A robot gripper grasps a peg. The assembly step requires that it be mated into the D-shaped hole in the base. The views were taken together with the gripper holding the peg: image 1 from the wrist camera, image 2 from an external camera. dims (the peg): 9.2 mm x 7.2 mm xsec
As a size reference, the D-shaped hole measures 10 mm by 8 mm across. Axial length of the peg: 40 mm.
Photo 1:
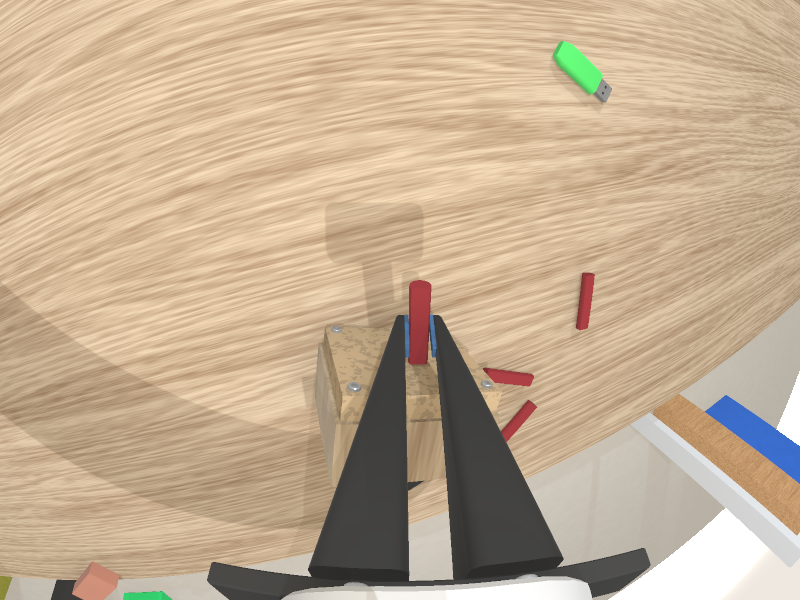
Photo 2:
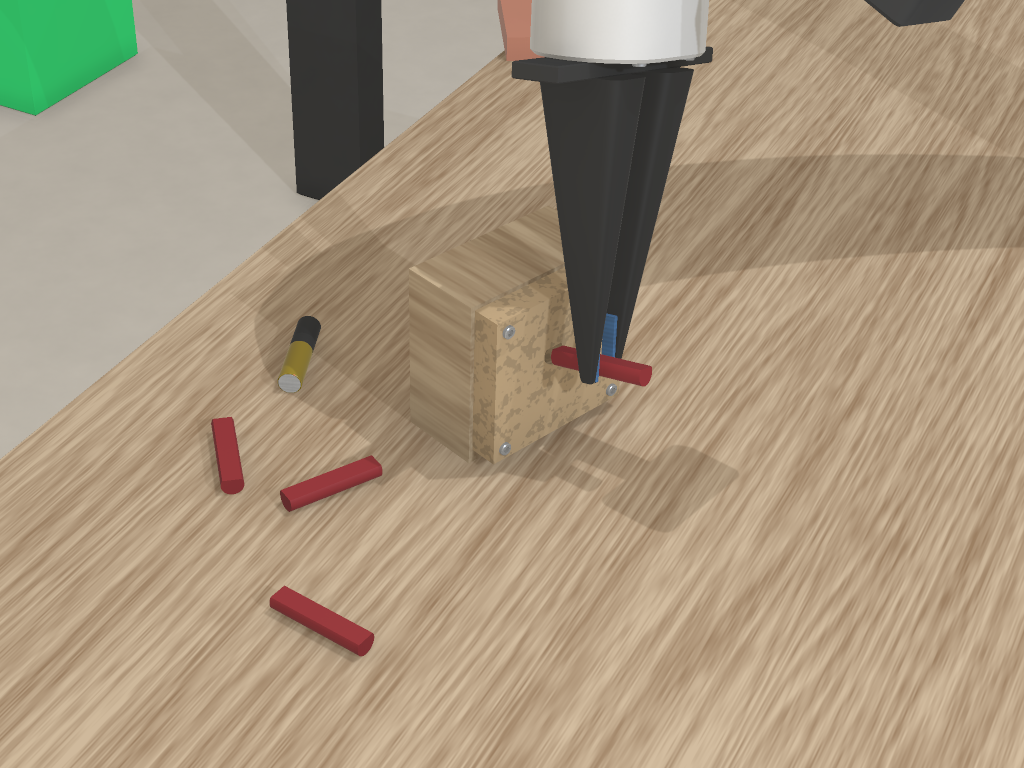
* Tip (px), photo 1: [417, 360]
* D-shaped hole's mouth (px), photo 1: [419, 363]
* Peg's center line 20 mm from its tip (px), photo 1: [419, 326]
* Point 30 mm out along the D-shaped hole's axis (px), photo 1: [431, 303]
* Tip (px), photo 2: [557, 353]
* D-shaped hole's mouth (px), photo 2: [553, 352]
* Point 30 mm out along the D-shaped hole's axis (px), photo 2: [608, 387]
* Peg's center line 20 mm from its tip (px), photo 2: [600, 363]
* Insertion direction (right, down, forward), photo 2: [-0.68, -0.45, 0.58]
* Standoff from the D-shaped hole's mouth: 1.3 mm
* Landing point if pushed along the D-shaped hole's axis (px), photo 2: [555, 352]
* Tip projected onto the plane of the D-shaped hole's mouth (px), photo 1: [417, 363]
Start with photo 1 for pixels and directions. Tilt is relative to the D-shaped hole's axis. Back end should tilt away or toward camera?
away
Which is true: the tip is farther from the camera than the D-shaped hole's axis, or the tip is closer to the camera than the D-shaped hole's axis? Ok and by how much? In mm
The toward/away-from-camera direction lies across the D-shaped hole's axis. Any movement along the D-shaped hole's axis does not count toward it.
0.2 mm closer
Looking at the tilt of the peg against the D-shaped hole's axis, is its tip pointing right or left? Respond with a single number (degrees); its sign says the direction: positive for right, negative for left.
7
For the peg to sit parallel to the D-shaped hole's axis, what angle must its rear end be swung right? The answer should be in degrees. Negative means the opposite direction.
7
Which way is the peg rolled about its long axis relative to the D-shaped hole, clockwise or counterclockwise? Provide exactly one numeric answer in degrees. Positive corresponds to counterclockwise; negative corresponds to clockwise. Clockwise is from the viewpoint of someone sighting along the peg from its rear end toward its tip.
-15
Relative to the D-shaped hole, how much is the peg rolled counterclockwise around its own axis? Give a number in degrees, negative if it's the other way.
-15
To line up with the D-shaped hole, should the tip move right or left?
Right
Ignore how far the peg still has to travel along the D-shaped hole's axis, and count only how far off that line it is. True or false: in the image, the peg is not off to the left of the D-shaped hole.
False
